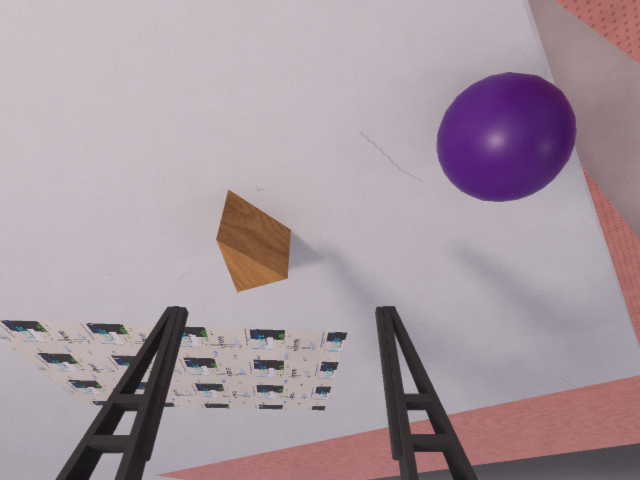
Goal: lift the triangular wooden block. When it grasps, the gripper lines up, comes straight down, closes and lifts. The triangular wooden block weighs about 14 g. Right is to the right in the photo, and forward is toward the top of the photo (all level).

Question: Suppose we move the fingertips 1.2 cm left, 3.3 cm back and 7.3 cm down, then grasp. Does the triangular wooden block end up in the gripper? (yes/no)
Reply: yes

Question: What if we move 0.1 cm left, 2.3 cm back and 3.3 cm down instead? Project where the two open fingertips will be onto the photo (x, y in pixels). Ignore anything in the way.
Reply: (217, 271) and (360, 271)

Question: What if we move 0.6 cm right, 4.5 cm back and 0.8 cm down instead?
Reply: (232, 346) and (375, 345)

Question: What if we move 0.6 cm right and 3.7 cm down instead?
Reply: (224, 228) and (380, 228)

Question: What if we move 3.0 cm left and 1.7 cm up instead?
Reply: (76, 358) and (284, 358)
